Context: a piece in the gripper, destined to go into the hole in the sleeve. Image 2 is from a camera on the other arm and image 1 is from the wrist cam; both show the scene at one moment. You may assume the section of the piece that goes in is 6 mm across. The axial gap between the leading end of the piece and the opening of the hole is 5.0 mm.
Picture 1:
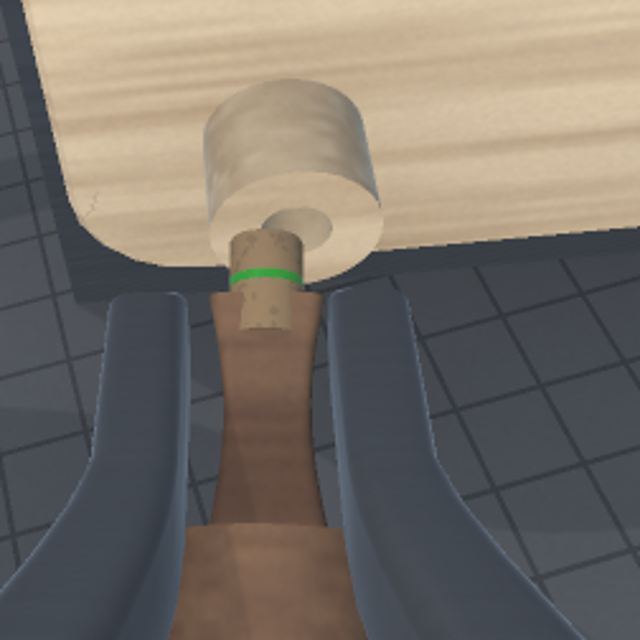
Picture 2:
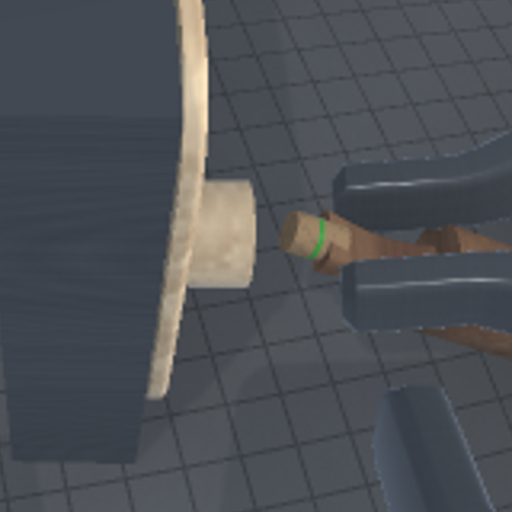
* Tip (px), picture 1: (266, 241)
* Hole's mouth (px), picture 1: (296, 230)
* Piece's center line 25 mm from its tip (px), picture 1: (268, 562)
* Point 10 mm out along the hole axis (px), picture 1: (309, 324)
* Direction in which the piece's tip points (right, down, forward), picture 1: [0.03, -0.89, 0.46]
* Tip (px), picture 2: (288, 230)
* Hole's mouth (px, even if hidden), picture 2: (246, 234)
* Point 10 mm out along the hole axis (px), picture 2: (314, 235)
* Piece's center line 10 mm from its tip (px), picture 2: (350, 250)
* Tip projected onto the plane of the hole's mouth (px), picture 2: (253, 230)
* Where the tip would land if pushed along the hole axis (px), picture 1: (260, 195)

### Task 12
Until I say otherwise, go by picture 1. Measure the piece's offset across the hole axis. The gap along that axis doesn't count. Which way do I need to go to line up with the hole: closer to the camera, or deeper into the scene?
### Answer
Deeper into the scene.

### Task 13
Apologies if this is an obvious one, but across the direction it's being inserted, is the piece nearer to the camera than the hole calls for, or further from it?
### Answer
nearer

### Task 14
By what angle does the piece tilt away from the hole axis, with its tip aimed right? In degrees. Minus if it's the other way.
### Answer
6

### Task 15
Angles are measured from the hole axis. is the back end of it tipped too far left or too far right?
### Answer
left

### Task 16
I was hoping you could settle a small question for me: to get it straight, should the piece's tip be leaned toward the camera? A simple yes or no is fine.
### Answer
No

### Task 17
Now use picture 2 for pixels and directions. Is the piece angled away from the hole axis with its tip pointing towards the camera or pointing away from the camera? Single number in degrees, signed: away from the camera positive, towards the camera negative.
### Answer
-12
